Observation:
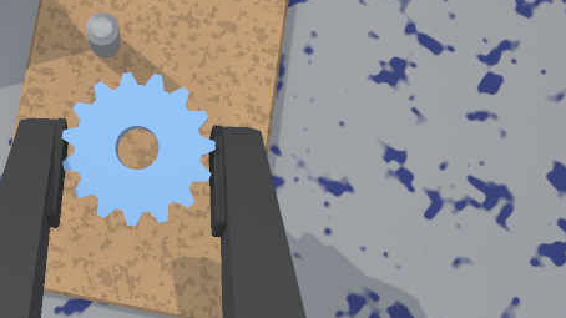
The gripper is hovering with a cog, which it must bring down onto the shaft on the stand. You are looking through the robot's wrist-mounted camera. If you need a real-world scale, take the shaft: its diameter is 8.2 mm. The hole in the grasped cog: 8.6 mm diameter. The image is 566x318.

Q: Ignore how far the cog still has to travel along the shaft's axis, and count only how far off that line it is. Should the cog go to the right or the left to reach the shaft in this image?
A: The left
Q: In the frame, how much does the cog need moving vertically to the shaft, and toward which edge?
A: 30.2 mm, toward the top edge
